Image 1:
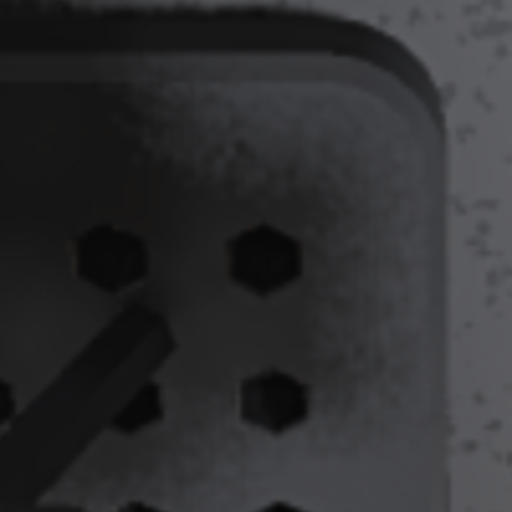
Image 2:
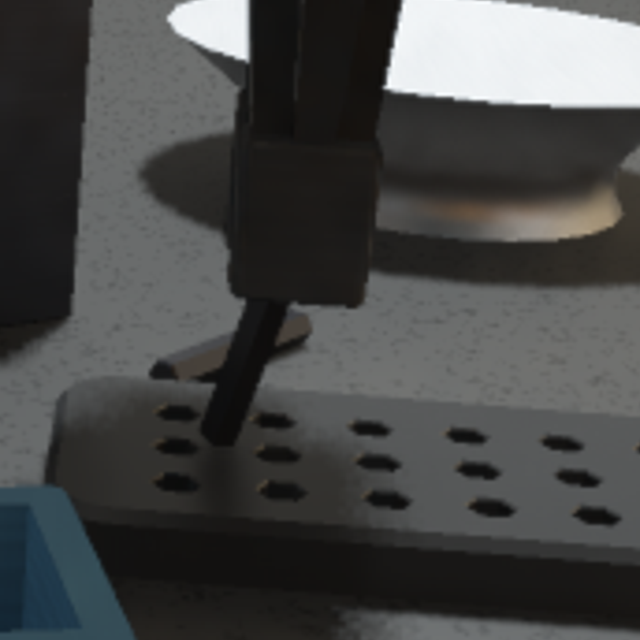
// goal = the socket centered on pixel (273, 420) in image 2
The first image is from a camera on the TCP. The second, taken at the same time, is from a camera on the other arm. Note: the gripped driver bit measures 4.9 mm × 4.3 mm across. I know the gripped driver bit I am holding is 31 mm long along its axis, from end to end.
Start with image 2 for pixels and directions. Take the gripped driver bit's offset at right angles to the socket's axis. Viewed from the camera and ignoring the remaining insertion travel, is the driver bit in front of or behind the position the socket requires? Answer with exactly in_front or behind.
in_front
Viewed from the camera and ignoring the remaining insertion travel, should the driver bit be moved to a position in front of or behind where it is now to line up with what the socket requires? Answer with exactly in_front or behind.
behind
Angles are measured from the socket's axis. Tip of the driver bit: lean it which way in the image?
Right
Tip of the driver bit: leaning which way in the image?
Left
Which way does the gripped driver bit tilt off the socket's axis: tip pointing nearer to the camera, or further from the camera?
further
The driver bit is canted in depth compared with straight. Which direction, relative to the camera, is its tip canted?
Away from the camera
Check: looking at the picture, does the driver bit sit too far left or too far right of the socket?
Too far left
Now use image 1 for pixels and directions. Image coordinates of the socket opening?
(272, 402)
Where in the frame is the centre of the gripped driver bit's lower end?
(149, 328)
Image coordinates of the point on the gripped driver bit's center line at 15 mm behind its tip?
(19, 468)
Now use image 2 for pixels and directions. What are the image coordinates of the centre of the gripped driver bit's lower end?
(218, 432)
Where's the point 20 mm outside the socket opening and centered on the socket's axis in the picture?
(293, 248)
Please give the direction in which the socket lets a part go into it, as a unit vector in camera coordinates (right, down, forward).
[-0.07, 0.90, 0.42]
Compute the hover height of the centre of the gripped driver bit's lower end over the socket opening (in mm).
1 mm
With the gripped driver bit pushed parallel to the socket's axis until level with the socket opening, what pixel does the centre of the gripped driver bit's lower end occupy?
(217, 441)
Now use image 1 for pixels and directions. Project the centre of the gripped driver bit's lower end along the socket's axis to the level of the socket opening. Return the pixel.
(150, 320)
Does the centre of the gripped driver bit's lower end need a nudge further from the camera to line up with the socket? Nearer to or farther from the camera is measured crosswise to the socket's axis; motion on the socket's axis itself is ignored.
yes
